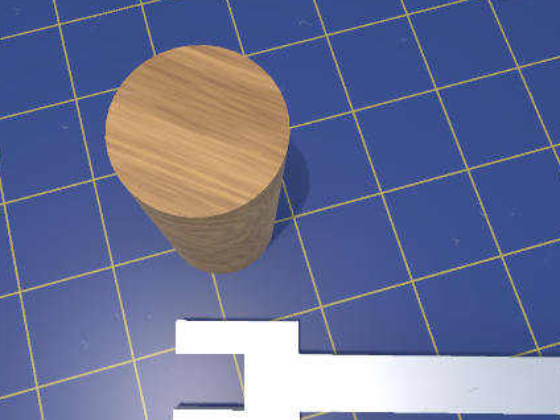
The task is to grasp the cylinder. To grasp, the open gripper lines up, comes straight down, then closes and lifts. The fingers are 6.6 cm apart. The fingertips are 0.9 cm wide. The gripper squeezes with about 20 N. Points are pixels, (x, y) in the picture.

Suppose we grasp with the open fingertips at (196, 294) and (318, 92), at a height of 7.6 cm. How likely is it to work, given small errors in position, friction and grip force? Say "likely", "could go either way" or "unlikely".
could go either way
